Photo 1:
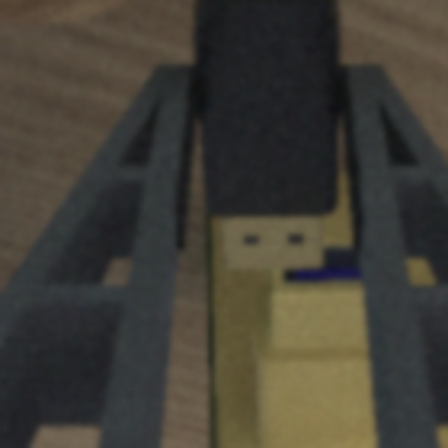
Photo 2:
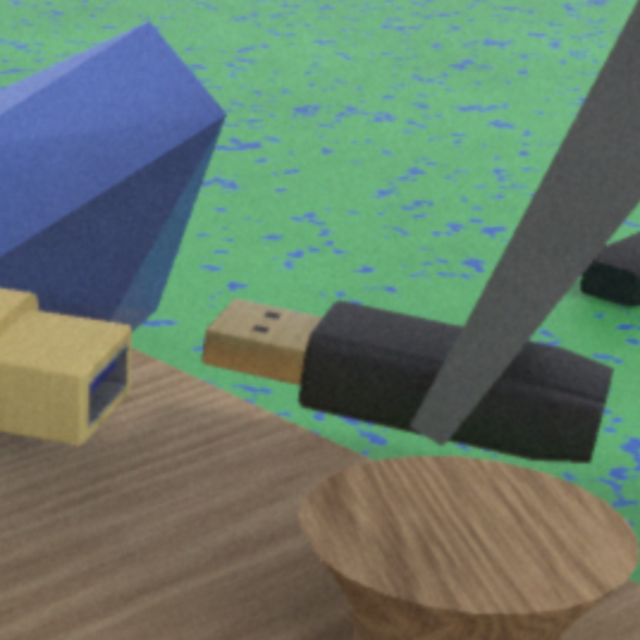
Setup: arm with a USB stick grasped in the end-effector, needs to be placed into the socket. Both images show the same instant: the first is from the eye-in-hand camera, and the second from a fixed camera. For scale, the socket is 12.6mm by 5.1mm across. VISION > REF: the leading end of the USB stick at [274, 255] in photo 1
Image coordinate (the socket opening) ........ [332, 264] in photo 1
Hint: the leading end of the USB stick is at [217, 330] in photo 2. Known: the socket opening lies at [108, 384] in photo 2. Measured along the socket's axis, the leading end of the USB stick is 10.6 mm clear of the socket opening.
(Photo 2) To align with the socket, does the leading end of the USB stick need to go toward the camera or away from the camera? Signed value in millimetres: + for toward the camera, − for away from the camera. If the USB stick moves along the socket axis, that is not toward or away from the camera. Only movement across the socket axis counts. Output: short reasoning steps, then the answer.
Photo 2: tip at [217, 330], socket at [108, 384]
Photo 1: tip at [274, 255], socket at [332, 264]
Let g be the gap along the axis, d the offset away from photo 2's camera, and s the offset downward in photo 2
s ≈ -8.2 mm
In photo 2 it looks 11.6 mm out along the axis: 0.95 g + 0.31 d + 0.01 s = 11.6
In photo 1 it looks -7.2 mm across the axis (right is positive): -0.95 d + 0.3 s = -7.2
Solving: g = 10.7 mm, d = 5.0 mm
So: +5.0
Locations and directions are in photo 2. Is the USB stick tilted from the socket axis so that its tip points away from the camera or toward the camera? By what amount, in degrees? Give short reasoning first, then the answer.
If it were straight, the USB stick would be seen about 75° from end-on
It's seen about 77° from end-on
Its tail end leans 77 - 75 = 2° away from the camera, so its tip points toward the camera
So: toward, 2°
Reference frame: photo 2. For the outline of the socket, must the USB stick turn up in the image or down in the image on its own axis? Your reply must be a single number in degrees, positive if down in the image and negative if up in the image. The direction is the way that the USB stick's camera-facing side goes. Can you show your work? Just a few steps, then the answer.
Across its tip, its midline runs from [214, 347] to [219, 312]
Matched to the socket, that would run from [215, 347] to [219, 312]
So it's rolled about 2° up in the image
So: +2
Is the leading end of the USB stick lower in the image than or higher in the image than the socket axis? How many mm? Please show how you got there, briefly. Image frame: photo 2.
Tip at [217, 330], socket at [108, 384]
Gap along the axis ≈ 10.6 mm
Pushed straight in, it lands at [131, 316]
Its miss has a component of 70.4 px up in the image
Scale that way ≈ 8.54 px/mm
Offset = 70.4 / 8.54 = 8.2 mm
So: higher, 8.2 mm
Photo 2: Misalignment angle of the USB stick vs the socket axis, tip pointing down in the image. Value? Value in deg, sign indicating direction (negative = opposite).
-4
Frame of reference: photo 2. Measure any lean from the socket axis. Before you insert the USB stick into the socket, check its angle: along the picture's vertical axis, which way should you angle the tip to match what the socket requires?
Down
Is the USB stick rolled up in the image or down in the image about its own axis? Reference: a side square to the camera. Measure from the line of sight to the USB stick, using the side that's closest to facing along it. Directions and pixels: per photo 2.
down
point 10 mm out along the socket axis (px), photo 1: [334, 218]
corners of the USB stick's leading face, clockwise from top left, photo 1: [225, 241], [322, 240], [323, 269], [224, 270]
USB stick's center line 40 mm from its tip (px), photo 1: [266, 10]
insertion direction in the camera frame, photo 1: [0.01, 0.65, 0.76]
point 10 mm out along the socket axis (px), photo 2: [190, 398]
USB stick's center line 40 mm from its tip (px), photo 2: [558, 405]
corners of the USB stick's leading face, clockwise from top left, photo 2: [233, 297], [228, 332], [200, 364], [205, 327]
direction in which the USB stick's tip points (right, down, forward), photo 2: [-0.94, -0.23, 0.24]
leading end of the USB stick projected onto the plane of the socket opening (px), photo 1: [274, 303]
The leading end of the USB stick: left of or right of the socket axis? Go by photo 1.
left
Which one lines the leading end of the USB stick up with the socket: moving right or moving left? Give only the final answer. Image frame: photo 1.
right
